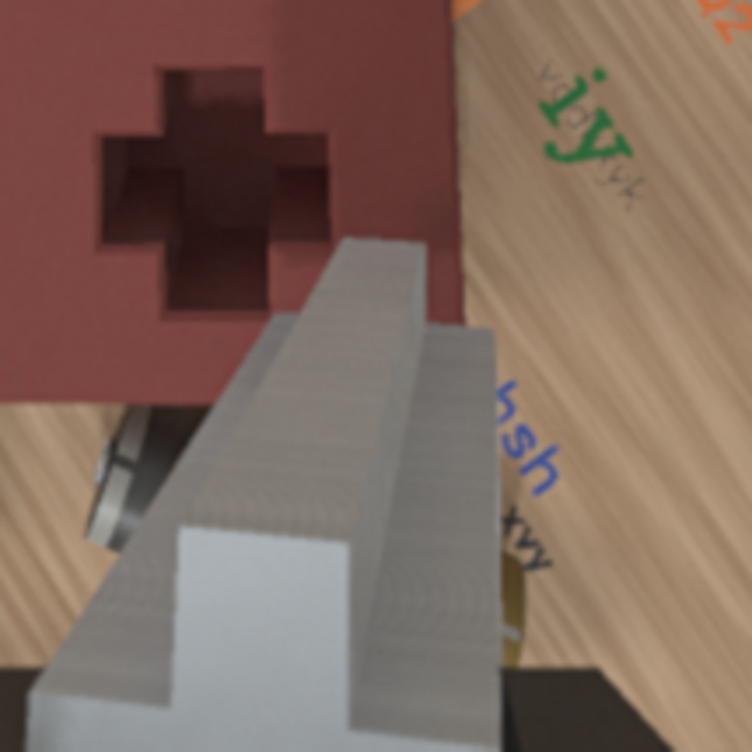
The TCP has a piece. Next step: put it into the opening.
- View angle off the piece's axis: 13°
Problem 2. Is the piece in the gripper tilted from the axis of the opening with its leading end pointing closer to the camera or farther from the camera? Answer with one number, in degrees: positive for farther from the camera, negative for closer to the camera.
16
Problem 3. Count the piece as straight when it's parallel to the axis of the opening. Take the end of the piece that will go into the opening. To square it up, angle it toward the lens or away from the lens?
Toward the lens
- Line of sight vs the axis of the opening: 24°
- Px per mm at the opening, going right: 6.5
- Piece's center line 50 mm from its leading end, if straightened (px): [404, 656]
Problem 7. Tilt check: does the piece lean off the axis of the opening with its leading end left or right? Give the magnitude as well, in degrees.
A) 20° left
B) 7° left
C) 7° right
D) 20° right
C
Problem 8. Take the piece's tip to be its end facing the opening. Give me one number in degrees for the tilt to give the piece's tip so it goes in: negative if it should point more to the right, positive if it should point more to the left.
+7°
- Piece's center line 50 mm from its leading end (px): [349, 495]
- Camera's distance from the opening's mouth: 23.9 cm
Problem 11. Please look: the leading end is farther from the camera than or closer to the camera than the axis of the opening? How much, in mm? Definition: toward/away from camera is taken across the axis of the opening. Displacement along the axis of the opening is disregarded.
Farther, 15.4 mm
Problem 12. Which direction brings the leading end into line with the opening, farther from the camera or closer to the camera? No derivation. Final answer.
Closer
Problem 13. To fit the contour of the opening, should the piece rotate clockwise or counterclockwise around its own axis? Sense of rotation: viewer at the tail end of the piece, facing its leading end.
Counterclockwise
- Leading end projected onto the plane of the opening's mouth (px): [380, 311]
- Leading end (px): [384, 369]
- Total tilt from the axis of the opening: 17°
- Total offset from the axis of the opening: 30.2 mm
